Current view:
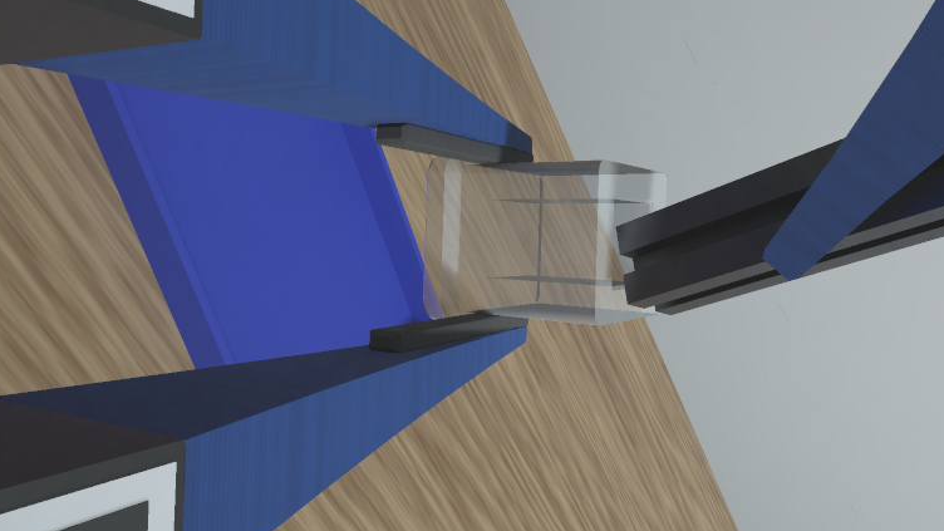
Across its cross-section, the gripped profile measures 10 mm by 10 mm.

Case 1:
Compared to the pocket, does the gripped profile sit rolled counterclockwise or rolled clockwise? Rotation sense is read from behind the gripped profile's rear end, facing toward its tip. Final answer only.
Clockwise

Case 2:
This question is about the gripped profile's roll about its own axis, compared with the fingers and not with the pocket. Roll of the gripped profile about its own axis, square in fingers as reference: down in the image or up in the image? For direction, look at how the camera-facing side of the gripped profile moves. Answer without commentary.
Up

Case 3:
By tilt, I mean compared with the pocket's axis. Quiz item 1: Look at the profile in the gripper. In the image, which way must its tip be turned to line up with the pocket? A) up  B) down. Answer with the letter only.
A

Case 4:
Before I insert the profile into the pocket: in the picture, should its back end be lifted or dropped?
Dropped

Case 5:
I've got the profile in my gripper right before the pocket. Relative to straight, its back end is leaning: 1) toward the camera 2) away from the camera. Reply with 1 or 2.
1

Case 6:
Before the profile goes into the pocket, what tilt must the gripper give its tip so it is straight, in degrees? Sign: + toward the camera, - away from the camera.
+5°

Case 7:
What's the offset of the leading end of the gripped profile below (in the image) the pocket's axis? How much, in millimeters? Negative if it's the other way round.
4

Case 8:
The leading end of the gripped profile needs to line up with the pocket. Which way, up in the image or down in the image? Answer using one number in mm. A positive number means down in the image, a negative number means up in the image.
-4

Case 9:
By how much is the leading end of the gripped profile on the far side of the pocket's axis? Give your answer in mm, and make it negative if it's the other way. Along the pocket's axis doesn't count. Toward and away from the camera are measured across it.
-2

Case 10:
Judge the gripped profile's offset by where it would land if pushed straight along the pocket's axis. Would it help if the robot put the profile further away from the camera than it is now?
Yes

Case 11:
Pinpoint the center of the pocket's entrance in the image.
(634, 243)

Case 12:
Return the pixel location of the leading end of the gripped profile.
(643, 271)

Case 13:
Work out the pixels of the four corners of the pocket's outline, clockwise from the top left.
(615, 198), (652, 203), (650, 283), (613, 286)

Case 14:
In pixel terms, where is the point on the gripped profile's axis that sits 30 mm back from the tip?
(885, 190)

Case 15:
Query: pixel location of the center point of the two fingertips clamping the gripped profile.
(800, 242)

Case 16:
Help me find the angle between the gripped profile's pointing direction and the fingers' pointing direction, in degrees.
29°

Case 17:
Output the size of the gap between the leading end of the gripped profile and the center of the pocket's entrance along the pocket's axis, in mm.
2 mm

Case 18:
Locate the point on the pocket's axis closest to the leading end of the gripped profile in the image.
(650, 243)

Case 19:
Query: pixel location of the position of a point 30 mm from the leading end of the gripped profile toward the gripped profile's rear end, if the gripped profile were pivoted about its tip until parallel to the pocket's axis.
(904, 286)

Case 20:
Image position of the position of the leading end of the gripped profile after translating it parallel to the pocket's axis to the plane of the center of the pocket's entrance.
(627, 271)
